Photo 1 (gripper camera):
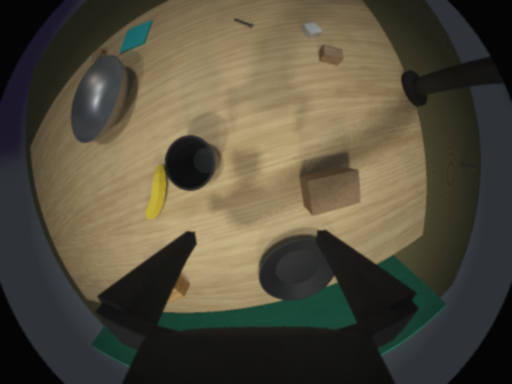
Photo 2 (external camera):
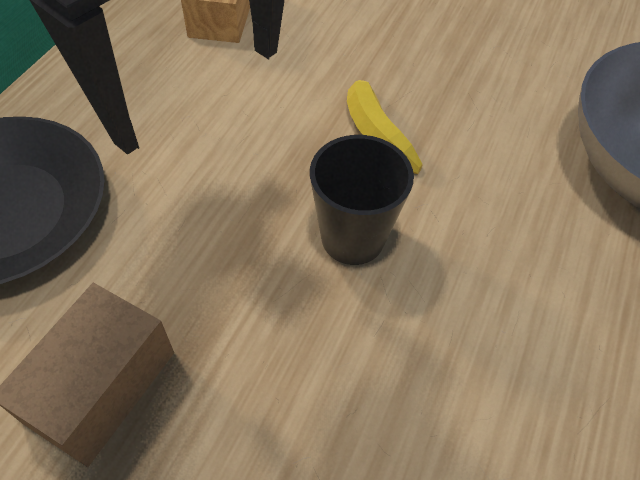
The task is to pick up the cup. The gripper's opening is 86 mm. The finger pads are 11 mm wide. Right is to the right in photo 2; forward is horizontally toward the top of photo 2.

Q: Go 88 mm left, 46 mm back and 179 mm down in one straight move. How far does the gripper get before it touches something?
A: About 136 mm
